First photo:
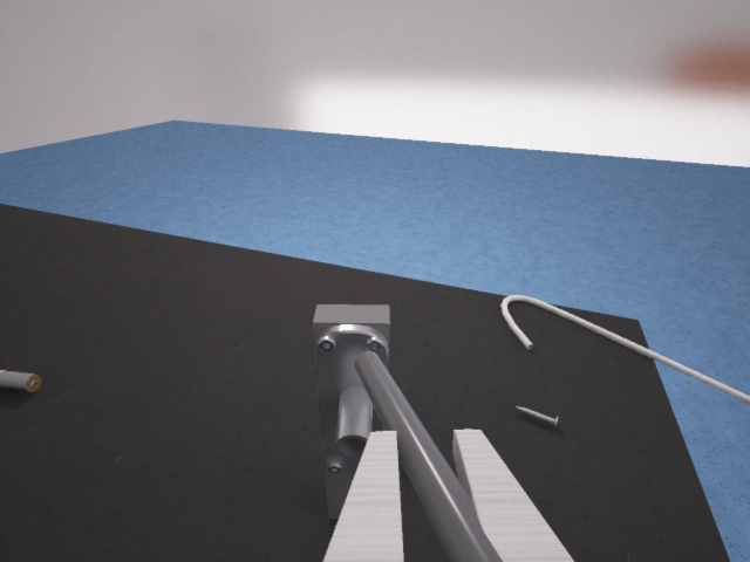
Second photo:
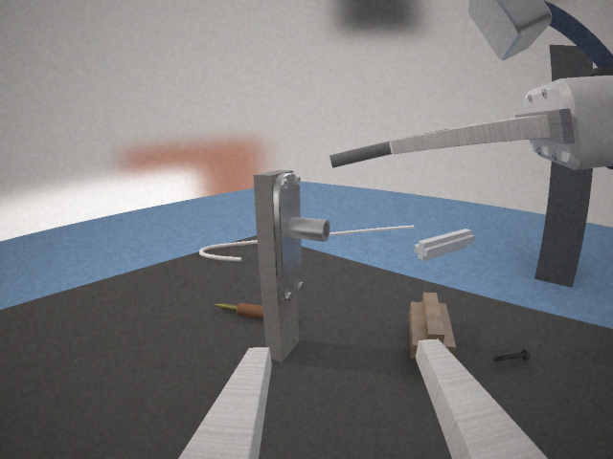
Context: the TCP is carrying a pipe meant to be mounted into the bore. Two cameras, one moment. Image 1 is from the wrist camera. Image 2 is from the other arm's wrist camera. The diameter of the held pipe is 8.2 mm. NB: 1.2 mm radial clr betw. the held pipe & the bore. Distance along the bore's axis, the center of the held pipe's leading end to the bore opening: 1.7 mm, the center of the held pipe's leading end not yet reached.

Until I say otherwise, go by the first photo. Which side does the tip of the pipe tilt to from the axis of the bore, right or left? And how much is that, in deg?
Left, 15°
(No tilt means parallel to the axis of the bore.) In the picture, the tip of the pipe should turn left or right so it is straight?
right
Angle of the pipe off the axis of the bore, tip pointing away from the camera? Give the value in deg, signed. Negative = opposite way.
15
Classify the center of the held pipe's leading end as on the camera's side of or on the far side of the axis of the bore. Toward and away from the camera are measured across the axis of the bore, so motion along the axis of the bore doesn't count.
Camera's side
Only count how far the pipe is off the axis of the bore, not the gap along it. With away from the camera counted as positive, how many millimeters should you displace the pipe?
42.9 mm
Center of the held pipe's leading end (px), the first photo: (367, 363)
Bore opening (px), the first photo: (353, 447)
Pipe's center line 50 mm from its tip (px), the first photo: (433, 480)
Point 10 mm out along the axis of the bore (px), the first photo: (352, 472)
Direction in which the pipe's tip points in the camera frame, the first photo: [-0.28, -0.27, 0.92]
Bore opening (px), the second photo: (326, 230)
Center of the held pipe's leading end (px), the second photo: (331, 161)
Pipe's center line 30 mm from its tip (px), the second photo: (379, 150)
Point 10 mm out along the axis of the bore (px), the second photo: (341, 232)
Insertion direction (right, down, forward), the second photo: [-0.91, -0.09, 0.40]
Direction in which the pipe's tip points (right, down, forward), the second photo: [-0.96, 0.22, 0.20]
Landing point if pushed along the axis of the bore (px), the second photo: (328, 161)
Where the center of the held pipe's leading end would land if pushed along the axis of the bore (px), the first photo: (367, 359)
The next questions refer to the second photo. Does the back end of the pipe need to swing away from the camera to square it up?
No
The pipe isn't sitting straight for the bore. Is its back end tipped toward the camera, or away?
Away
